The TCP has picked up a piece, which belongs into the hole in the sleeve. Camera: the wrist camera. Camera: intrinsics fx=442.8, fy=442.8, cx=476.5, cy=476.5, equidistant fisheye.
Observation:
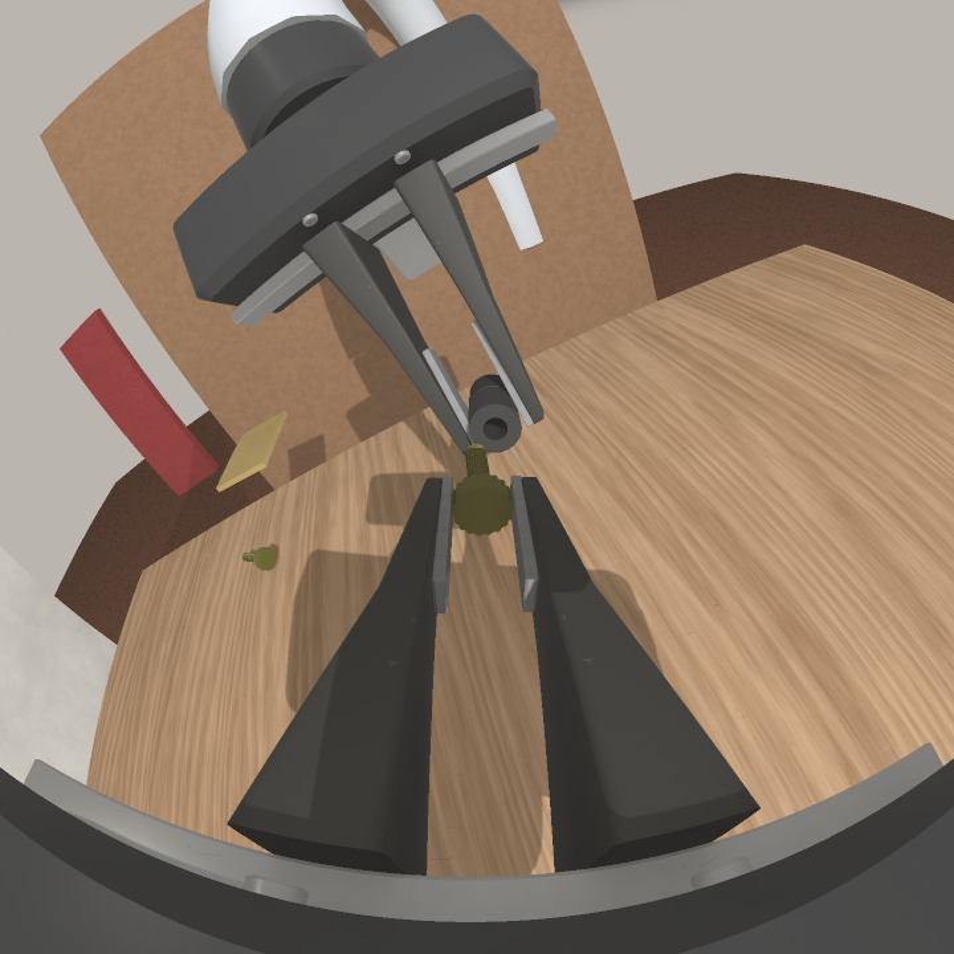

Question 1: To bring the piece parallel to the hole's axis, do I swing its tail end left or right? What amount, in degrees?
2.9° left
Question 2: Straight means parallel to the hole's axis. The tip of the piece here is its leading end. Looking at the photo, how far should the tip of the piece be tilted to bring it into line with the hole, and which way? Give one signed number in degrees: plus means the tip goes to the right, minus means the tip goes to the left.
2.9°
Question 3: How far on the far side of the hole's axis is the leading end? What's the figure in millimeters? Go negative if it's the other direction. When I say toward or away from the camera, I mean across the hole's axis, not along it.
4
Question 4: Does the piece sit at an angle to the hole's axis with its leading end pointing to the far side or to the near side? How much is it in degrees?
4.2° to the near side
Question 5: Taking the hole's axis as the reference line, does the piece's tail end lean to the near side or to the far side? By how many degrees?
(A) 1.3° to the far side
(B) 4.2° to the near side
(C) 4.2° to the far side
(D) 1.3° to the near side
C
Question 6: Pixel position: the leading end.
(475, 452)
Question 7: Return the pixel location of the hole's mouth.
(495, 429)
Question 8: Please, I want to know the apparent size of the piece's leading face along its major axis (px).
21
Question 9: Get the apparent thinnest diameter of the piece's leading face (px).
18
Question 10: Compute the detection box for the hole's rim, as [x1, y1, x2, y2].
[483, 417, 507, 440]
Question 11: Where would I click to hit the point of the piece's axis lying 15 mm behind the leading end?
(479, 483)
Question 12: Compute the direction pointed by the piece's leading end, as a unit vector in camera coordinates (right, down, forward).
[-0.06, -0.56, 0.83]
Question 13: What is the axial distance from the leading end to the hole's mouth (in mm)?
6
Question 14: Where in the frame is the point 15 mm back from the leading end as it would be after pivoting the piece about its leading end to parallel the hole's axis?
(476, 479)
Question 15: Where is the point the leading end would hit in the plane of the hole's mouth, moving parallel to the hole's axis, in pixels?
(475, 442)
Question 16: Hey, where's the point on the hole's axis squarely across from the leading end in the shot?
(496, 438)
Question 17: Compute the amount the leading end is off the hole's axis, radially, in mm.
7
